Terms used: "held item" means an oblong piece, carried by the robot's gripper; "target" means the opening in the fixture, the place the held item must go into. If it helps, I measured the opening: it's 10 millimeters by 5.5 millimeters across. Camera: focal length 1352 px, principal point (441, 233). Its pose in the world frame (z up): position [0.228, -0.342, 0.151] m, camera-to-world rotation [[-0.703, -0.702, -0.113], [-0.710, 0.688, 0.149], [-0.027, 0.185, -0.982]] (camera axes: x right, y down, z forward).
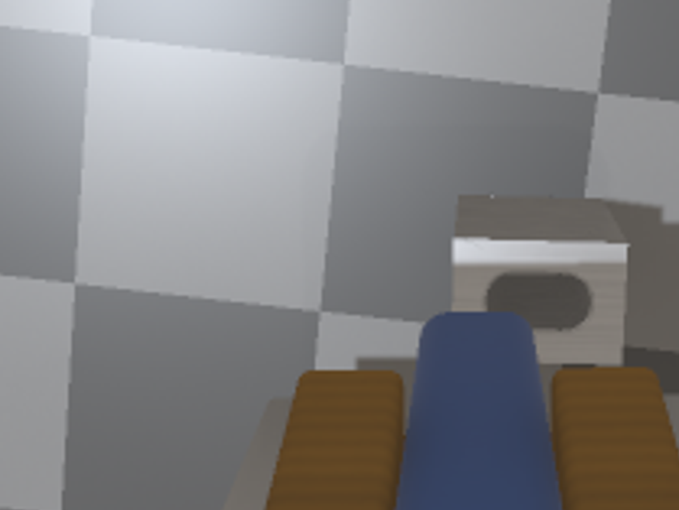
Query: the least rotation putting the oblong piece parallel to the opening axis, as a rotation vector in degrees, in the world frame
[0, 1, 0]

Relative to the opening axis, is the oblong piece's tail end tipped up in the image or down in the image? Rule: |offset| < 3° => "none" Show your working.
Tip at (476, 339)
30 mm back along its center line: (478, 471)
If it were straight, that would be at (476, 466)
The difference has a component of 5.0 px down in the image
At about 15.39 px/mm, that's 5.0 / 15.39 = 0.3 mm
Its tail end leans asin(0.3 / 30) = 1° that way, so its tip points up in the image
So: none

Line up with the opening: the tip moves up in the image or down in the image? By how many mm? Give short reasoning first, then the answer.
Tip at (476, 339), opening at (538, 302)
Gap along the axis ≈ 14.9 mm
Pushed straight in, it lands at (477, 298)
Its miss has a component of 3.9 px up in the image
Scale that way ≈ 10.32 px/mm
Offset = 3.9 / 10.32 = 0.4 mm
So: 0.4 mm down

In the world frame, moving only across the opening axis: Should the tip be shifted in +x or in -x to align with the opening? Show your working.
Move right ≈ 5.8 mm, along [-0.70, -0.71, 0.00]
Move down in the image ≈ 0.4 mm, along [-0.71, 0.70, 0.00]
x: 5.8 × -0.7 + 0.4 × -0.71 = -4.3 mm
So: -x

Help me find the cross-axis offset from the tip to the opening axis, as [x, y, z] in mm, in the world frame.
[-4.4, -3.9, 0.0]

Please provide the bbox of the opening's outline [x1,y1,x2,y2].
[486, 273, 590, 331]

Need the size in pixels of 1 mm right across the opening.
10.6

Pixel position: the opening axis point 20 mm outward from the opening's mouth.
(549, 361)

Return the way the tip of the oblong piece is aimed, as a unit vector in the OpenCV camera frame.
[0.02, -0.20, 0.98]
